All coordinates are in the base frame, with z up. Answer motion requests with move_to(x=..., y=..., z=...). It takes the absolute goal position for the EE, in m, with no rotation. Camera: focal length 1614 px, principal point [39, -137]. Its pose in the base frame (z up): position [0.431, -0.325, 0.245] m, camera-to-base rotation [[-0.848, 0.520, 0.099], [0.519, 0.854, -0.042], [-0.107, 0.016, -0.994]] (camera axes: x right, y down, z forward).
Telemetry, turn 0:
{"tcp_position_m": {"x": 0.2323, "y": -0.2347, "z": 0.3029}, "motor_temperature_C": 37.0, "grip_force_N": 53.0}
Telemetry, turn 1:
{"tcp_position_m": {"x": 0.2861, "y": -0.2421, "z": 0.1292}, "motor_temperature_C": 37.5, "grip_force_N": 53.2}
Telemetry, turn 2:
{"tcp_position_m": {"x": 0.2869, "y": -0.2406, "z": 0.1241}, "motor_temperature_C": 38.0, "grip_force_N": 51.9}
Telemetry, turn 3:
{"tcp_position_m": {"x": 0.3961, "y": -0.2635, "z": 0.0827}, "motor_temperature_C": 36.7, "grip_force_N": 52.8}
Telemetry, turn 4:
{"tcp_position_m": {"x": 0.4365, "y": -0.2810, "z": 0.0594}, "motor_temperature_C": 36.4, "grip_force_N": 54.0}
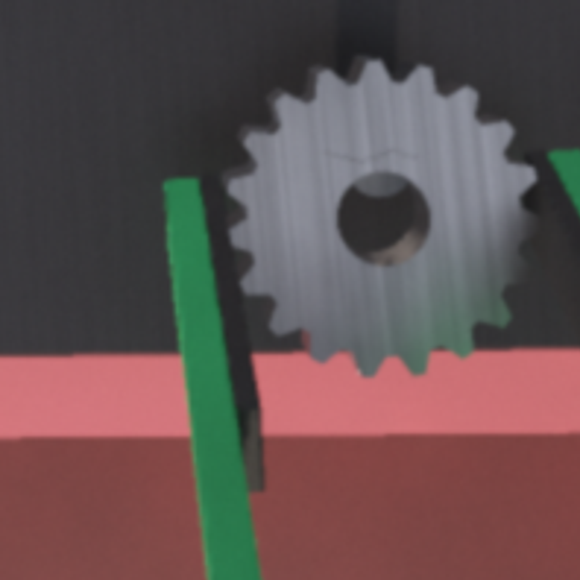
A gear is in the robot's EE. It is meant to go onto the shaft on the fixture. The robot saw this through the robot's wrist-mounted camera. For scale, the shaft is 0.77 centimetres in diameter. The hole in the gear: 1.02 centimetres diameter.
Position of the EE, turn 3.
{"x": 0.3961, "y": -0.2635, "z": 0.0827}

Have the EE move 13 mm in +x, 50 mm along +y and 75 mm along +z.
move_to(x=0.4495, y=-0.2310, z=0.1344)
